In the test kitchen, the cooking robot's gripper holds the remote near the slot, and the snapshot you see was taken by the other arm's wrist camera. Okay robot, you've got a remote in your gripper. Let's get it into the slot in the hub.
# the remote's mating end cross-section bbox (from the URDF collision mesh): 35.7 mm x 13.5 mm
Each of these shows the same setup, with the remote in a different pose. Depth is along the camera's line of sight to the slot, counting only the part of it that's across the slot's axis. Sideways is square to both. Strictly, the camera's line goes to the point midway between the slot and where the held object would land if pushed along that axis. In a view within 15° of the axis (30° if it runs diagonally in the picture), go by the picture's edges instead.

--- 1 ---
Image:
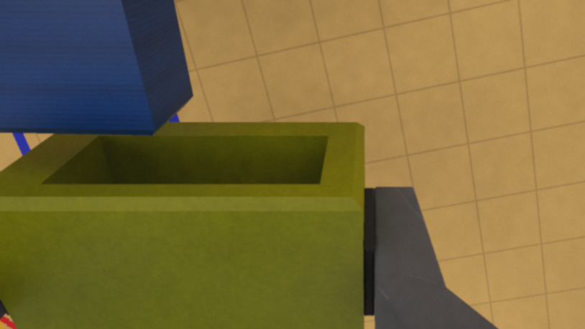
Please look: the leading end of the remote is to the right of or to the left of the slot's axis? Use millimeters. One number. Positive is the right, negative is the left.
-16.9
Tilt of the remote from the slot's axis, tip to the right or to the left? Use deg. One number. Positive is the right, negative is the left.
0
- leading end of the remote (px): (57, 118)

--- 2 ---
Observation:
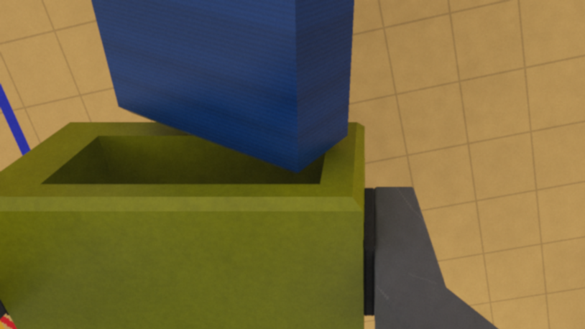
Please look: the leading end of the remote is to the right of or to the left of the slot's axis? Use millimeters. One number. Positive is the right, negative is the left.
5.8
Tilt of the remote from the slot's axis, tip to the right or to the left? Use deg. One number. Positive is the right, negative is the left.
-3
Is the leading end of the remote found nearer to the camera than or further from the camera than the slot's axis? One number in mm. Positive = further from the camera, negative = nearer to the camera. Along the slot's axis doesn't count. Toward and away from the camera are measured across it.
5.5
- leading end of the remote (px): (231, 127)

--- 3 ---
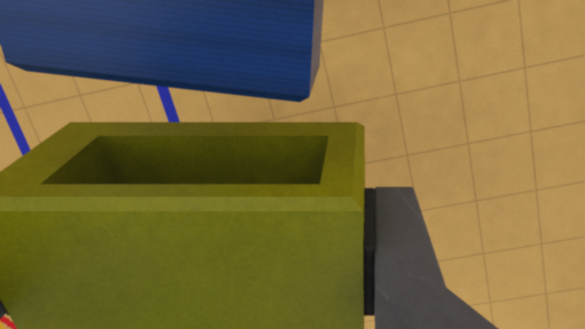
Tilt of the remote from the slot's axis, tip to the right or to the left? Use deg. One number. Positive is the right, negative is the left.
-6
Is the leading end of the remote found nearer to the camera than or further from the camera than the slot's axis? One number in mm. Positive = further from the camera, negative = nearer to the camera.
-2.6
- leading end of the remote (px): (180, 73)

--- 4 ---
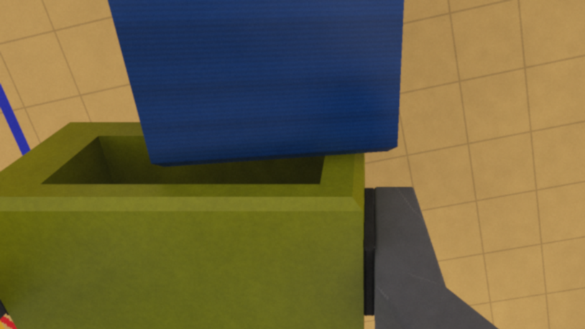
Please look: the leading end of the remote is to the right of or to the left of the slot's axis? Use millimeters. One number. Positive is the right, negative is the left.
12.5
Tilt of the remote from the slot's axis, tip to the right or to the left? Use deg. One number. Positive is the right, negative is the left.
0
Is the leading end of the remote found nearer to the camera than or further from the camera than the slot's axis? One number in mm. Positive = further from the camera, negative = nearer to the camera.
0.9
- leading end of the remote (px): (279, 143)

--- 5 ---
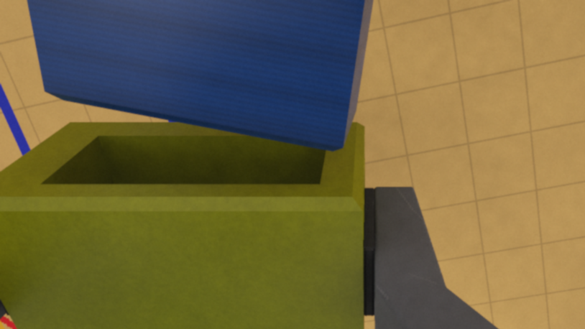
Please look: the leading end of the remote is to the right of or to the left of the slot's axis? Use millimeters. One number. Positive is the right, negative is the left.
3.5
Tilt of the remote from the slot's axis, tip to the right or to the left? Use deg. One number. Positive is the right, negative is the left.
-9
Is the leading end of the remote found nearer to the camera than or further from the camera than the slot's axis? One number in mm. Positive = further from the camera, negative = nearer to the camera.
-7.7
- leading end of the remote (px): (215, 111)

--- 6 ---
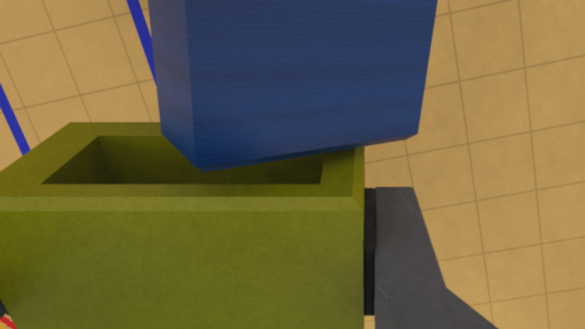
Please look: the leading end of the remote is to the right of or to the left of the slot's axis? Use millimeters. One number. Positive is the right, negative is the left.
15.2
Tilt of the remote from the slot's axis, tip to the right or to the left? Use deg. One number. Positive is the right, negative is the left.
-7
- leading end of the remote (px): (299, 141)

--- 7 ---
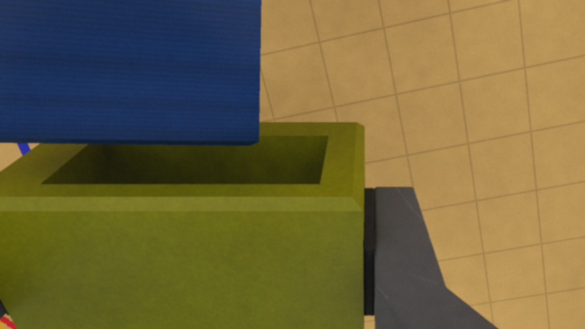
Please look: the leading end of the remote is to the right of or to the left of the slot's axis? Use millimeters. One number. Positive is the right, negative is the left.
-8.0
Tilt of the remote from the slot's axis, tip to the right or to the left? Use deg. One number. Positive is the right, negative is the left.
-7
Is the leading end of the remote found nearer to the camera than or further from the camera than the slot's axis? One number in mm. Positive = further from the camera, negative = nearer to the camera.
4.3
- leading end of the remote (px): (132, 128)

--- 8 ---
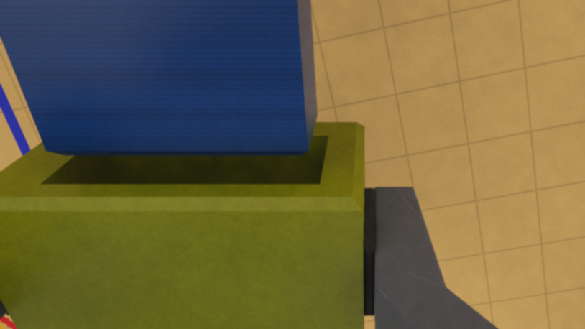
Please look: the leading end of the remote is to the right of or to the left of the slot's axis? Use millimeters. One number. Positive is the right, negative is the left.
0.0
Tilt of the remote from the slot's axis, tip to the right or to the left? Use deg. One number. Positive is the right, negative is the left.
0
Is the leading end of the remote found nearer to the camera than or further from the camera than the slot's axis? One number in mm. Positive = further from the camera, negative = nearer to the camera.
0.0
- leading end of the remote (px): (194, 139)
